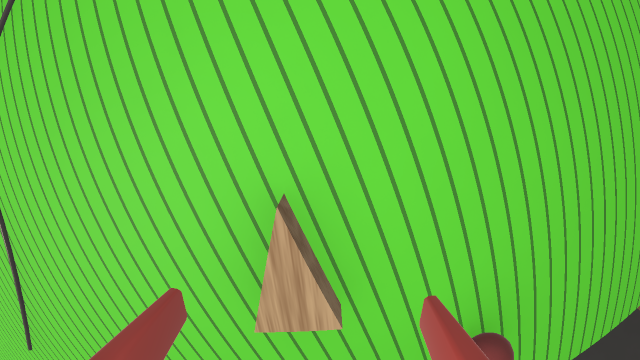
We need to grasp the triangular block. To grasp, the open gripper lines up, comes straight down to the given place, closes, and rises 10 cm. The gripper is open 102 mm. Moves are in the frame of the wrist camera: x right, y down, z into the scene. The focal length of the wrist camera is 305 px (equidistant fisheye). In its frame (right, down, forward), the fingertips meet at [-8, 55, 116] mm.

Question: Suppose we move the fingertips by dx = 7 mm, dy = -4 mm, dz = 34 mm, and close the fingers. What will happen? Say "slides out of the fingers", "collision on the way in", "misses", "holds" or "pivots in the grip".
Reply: holds
